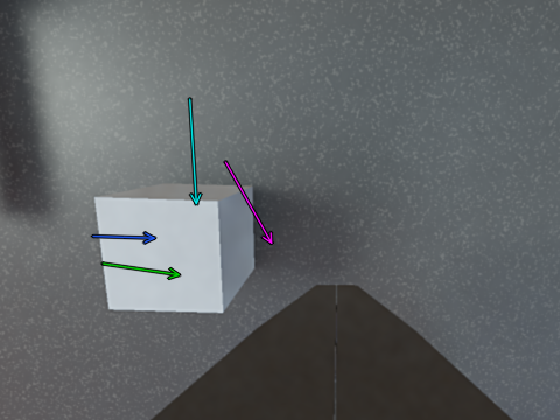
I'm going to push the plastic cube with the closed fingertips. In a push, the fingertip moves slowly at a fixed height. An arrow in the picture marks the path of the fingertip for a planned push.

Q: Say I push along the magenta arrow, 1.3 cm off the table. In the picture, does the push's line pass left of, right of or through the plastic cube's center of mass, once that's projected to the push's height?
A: Right of it

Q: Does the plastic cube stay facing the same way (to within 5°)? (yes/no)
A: no
